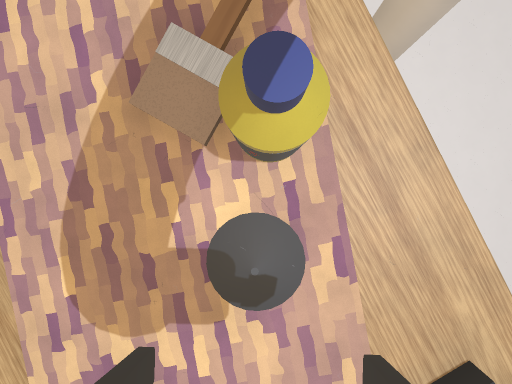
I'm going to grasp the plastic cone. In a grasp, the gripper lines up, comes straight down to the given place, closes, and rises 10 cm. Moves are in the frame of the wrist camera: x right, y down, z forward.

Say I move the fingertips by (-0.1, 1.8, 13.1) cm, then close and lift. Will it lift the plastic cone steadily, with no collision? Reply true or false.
false

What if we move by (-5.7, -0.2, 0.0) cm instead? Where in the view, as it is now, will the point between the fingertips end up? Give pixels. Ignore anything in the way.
(117, 361)
